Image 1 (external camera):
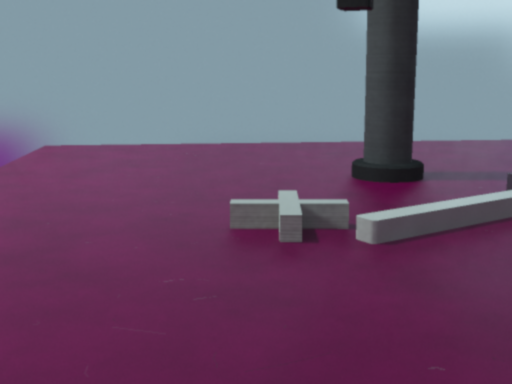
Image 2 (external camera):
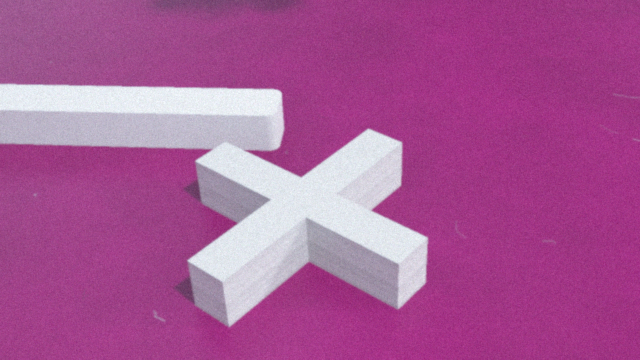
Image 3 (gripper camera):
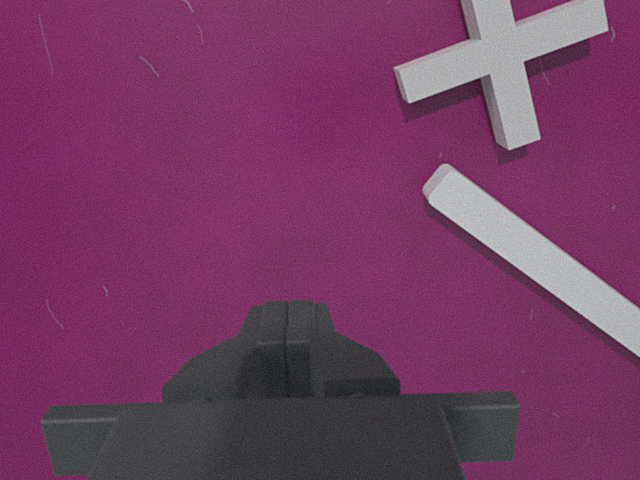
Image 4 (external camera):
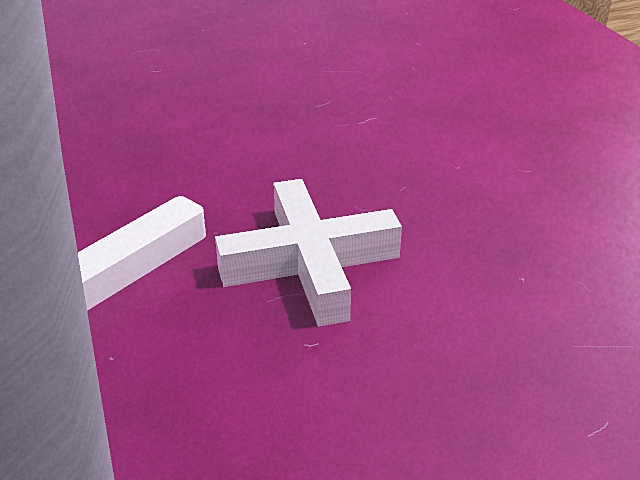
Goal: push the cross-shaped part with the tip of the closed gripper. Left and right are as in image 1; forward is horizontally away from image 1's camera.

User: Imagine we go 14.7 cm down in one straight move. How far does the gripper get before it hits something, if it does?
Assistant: All the way
